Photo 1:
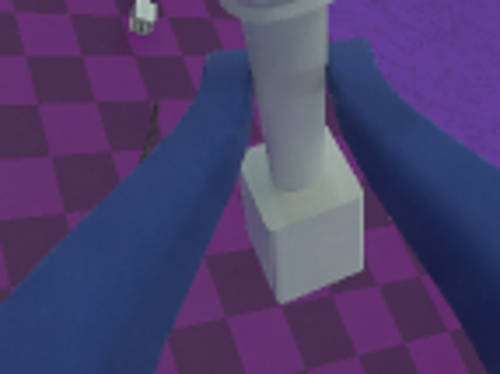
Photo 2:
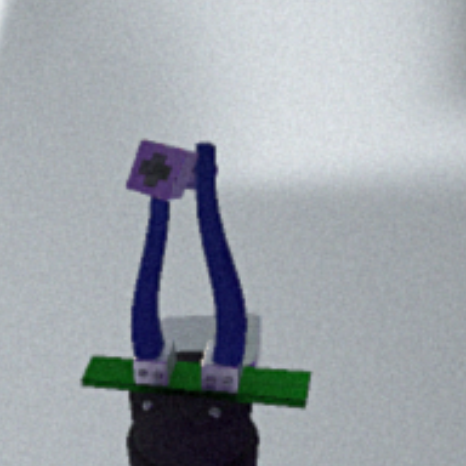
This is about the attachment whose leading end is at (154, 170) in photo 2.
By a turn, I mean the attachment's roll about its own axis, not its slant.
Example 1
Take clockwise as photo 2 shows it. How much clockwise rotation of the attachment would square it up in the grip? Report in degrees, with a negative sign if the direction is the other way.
-18
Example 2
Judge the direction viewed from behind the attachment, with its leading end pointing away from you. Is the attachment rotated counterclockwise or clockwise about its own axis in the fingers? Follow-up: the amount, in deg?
18 degrees counterclockwise
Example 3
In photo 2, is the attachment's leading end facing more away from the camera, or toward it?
toward
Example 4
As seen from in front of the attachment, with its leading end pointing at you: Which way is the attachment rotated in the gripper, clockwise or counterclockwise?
clockwise
